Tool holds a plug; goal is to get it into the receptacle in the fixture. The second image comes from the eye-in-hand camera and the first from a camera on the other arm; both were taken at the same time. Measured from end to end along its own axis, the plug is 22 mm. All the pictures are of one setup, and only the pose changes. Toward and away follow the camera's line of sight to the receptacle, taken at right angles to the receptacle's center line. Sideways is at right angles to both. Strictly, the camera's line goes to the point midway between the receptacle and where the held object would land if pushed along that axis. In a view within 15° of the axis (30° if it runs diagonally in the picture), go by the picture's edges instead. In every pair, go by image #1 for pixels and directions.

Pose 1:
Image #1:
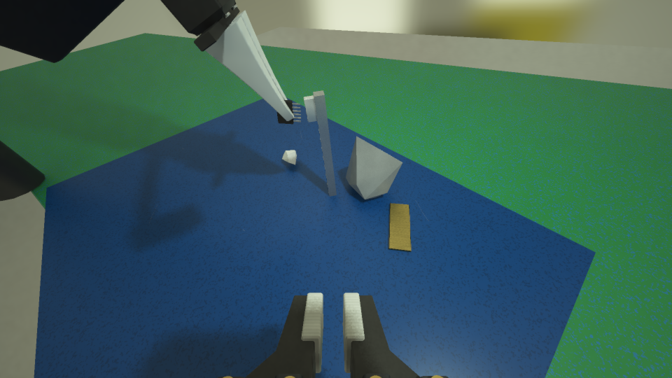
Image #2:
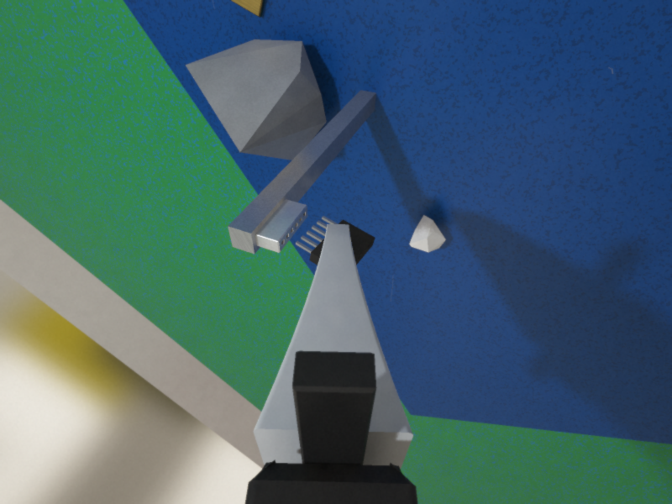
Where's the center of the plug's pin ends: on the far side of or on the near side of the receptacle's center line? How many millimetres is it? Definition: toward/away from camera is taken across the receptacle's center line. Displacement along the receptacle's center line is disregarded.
far side, 1.7 mm

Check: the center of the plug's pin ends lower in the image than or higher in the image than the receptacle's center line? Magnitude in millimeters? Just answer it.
lower, 1.9 mm

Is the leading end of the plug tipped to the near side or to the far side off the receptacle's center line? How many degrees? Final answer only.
near side, 5°

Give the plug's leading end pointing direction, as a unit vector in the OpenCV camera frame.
[1.00, 0.05, 0.04]

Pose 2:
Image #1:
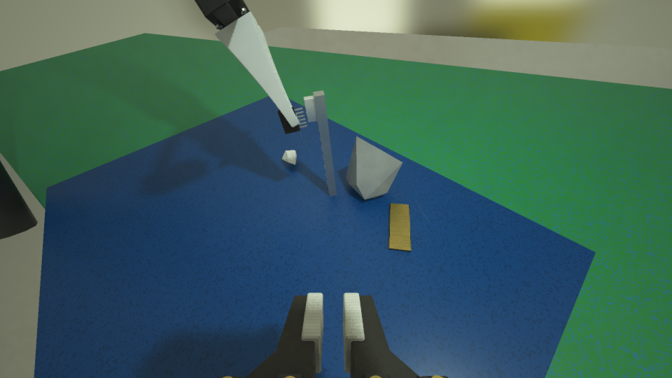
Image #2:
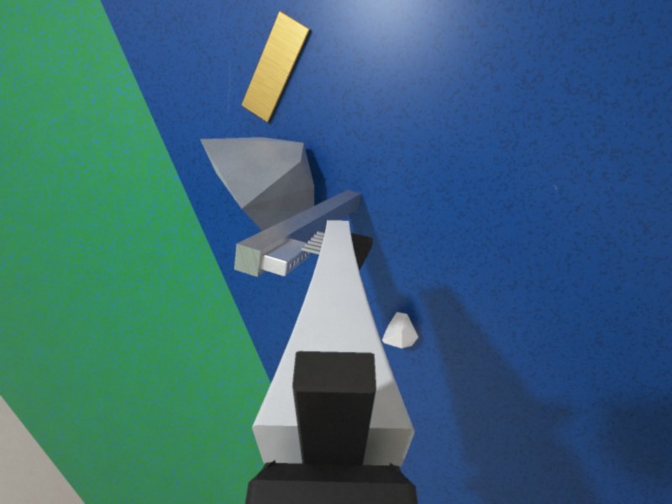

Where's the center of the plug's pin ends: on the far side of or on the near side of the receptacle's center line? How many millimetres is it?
near side, 5.4 mm

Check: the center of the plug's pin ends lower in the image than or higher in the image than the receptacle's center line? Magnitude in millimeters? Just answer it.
lower, 6.1 mm

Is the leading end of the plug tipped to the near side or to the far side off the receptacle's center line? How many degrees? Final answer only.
near side, 1°

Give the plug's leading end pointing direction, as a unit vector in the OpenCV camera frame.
[0.97, -0.24, 0.02]

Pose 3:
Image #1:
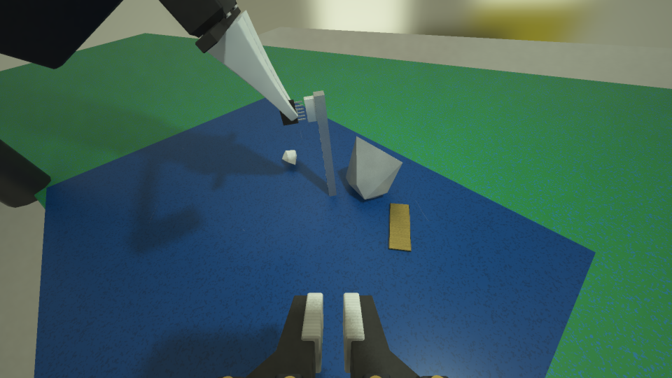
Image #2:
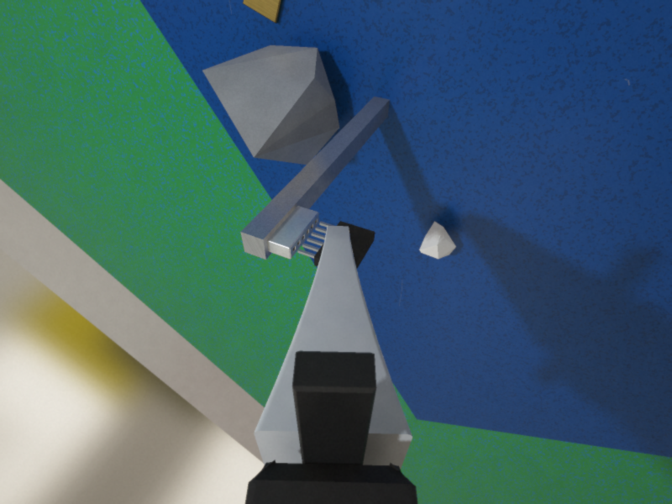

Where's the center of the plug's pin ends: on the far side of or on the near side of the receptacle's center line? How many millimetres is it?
0.0 mm

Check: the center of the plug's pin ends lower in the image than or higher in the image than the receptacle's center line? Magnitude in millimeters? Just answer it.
0.0 mm

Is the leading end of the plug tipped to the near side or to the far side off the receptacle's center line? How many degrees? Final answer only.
0°

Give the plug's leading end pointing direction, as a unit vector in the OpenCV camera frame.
[0.98, -0.18, 0.06]

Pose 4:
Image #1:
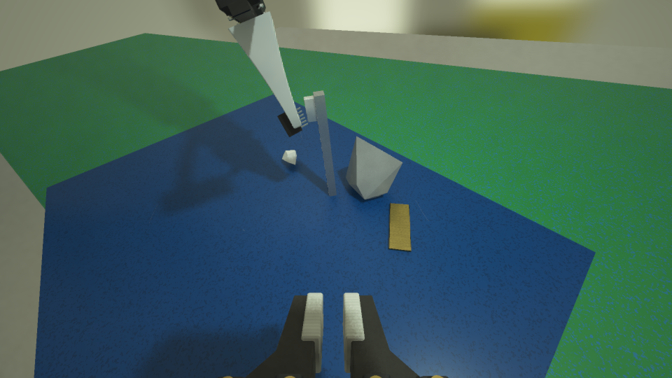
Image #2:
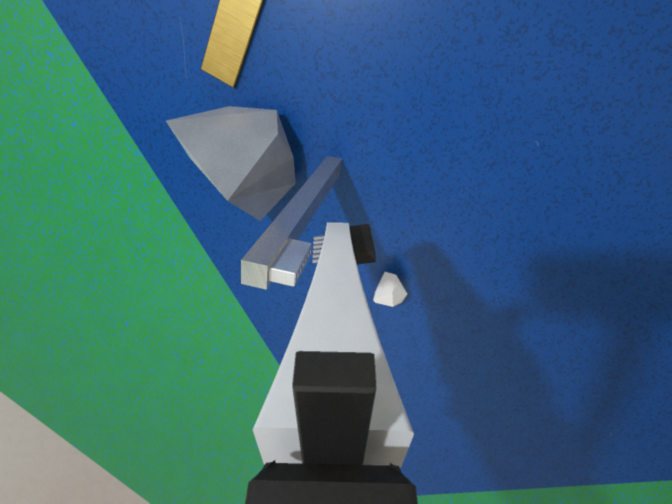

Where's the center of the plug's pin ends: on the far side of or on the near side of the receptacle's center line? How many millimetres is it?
near side, 3.9 mm

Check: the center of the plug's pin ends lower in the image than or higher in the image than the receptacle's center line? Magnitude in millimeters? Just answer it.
lower, 4.8 mm

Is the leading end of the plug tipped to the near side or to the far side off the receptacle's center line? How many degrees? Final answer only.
far side, 7°

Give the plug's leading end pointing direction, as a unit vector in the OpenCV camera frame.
[0.87, -0.49, 0.06]

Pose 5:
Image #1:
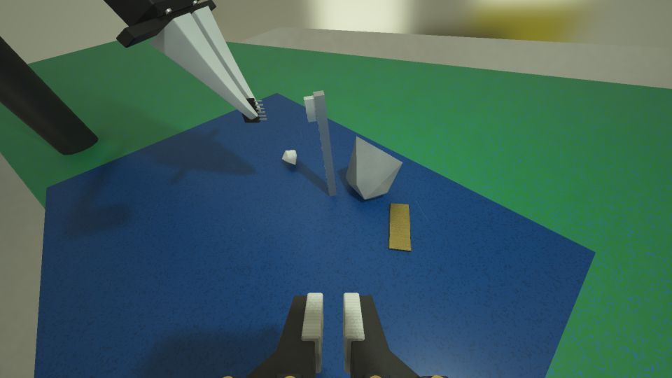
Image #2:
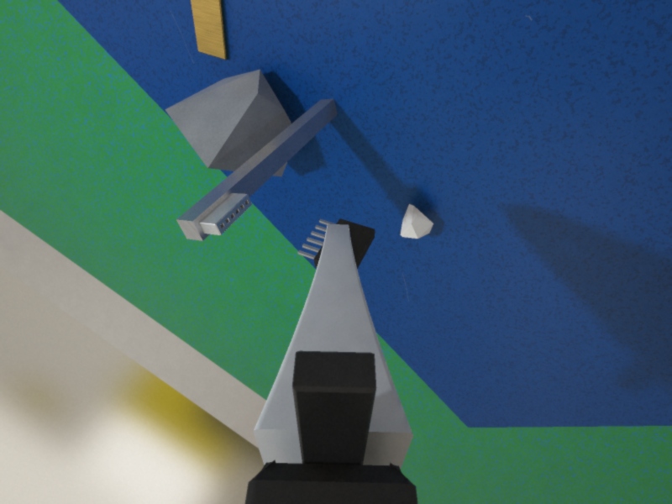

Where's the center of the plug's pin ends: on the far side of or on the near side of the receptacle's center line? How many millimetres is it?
far side, 2.1 mm

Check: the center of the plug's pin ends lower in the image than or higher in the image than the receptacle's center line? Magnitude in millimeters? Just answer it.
higher, 5.5 mm

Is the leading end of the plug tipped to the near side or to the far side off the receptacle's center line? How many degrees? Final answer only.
near side, 13°

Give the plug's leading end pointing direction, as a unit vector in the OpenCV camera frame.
[0.99, 0.01, -0.12]

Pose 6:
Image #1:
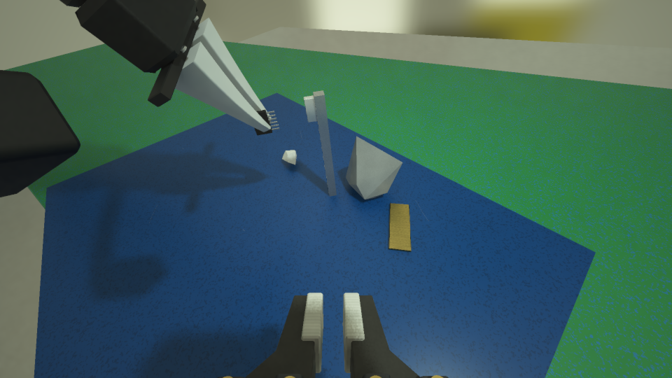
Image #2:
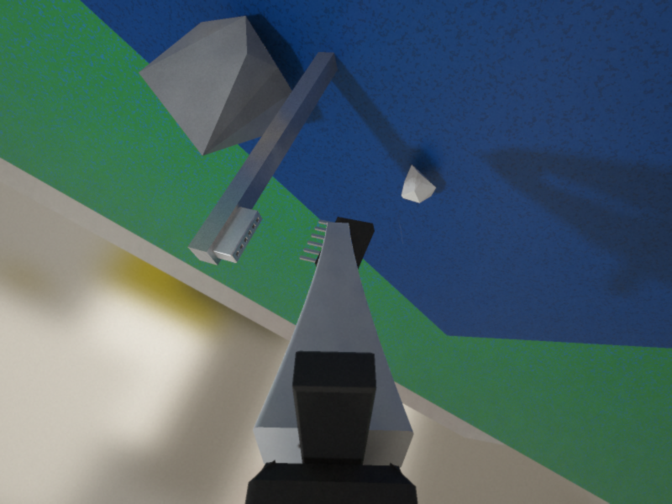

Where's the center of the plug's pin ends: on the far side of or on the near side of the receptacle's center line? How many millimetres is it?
near side, 1.9 mm

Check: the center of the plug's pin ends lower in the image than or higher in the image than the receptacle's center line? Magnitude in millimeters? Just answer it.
lower, 4.8 mm

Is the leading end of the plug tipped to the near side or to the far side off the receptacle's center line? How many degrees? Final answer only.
far side, 1°

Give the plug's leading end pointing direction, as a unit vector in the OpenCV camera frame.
[0.98, -0.19, 0.07]
